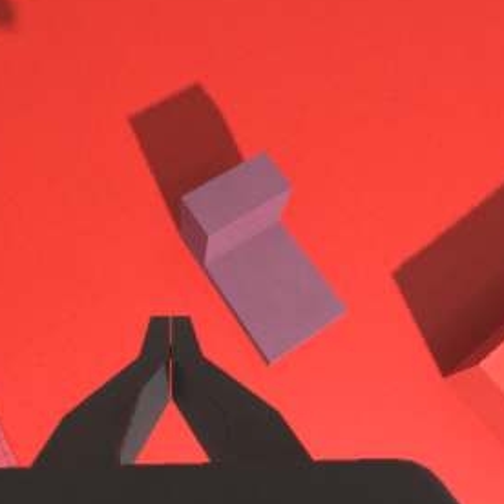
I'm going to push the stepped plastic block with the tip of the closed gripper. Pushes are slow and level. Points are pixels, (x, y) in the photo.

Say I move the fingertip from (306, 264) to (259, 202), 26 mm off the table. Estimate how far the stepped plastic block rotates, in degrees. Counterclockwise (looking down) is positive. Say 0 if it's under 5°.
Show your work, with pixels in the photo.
In the photo, it goes mostly up.
The center of mass is at (246, 239).
The push's line passes right of the center of mass.
Pushing up, right of the center of mass, turns it counterclockwise.
Answer: 21
